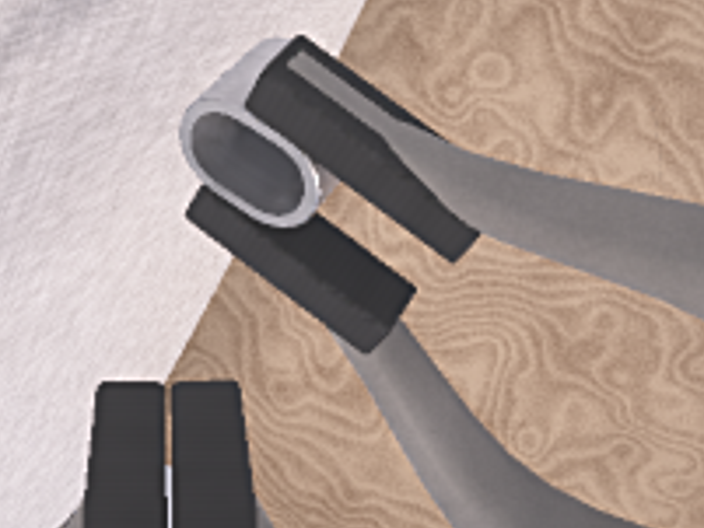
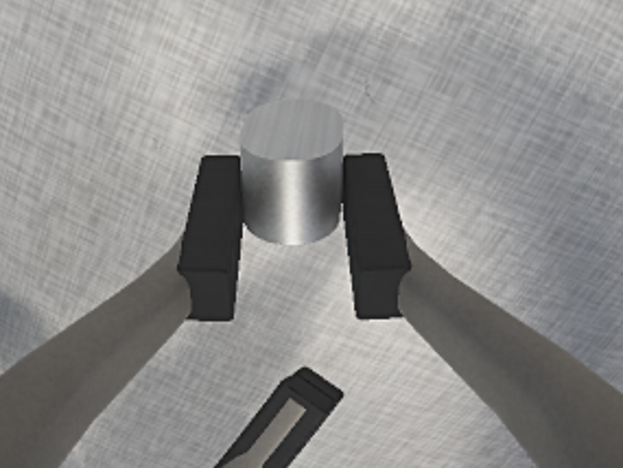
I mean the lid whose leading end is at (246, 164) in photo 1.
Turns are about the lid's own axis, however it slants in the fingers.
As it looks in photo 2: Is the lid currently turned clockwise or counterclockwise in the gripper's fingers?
Clockwise
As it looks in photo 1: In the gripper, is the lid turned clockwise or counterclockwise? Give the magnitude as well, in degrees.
Counterclockwise, 7°
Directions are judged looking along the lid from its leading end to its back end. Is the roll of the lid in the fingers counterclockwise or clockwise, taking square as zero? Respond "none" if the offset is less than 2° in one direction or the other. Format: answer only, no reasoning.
Counterclockwise
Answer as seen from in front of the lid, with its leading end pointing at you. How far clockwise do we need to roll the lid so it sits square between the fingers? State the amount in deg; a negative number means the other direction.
+7
